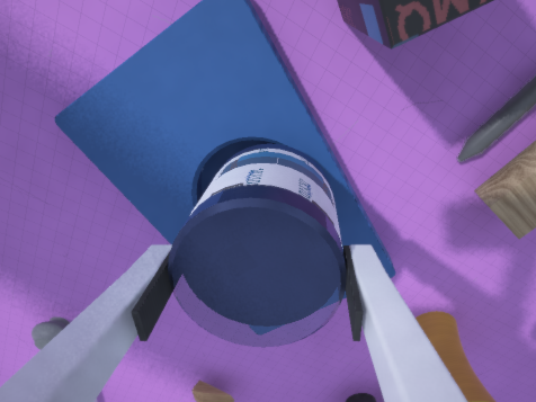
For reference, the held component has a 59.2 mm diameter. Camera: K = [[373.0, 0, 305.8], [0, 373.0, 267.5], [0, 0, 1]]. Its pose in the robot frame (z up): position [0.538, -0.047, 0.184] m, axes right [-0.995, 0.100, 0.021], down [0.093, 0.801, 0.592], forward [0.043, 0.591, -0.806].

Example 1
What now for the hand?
Swing the held component's tail end 2 deg right and 4 deg to the far side, pivoting on its leading end. Shift the held component 8 mm left and 2 mm to the far side. Then push it straight in.
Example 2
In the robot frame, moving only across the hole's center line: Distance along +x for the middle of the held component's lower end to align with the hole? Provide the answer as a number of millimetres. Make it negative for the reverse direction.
+8
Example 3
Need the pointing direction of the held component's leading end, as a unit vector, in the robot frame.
[-0.01, 0.08, -1.00]
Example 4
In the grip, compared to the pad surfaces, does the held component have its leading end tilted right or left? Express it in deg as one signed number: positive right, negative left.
0
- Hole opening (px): (257, 202)
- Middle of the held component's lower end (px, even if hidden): (273, 204)
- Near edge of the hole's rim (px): (265, 142)
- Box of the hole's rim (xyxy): [195, 141, 317, 252]
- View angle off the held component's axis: 23 deg
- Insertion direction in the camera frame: [-0.02, -0.59, 0.81]
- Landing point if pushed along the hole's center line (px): (273, 201)
